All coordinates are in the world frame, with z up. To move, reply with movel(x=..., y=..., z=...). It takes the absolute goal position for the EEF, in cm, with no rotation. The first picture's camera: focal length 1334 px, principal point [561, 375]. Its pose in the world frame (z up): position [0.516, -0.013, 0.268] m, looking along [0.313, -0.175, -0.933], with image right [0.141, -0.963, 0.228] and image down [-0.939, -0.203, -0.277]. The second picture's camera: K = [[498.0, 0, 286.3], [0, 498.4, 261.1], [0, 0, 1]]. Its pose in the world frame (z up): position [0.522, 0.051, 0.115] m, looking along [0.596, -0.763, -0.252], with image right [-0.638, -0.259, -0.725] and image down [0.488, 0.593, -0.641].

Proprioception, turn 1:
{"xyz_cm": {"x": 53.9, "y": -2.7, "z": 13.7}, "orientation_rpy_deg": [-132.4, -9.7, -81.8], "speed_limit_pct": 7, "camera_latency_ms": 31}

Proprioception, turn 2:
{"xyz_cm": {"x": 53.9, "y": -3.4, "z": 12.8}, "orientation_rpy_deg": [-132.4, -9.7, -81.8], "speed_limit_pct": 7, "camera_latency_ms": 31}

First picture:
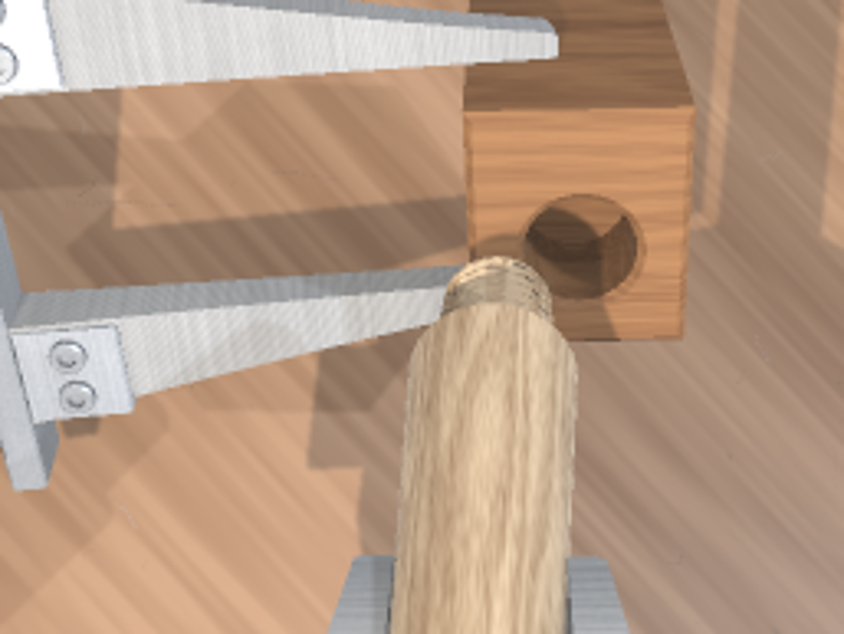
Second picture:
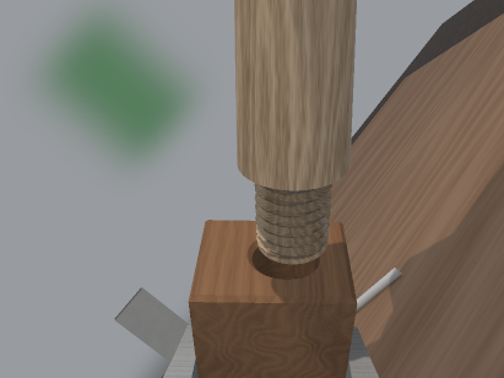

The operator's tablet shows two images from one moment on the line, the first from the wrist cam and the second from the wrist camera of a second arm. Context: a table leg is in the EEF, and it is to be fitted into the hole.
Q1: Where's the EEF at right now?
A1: {"x": 53.9, "y": -3.4, "z": 12.8}

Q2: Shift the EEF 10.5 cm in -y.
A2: movel(x=53.9, y=-13.9, z=12.8)

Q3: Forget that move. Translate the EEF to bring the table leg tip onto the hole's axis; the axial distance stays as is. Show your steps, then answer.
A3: Now at {"x": 53.9, "y": -3.4, "z": 12.8}
Move by {"x": 0.3, "y": -1.2, "z": 0.3}
x: 53.9 + 0.3 = 54.2
y: -3.4 - 1.2 = -4.6
z: 12.8 + 0.3 = 13.1
Final answer: movel(x=54.2, y=-4.6, z=13.1)

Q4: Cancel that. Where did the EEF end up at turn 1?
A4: {"x": 53.9, "y": -2.7, "z": 13.7}
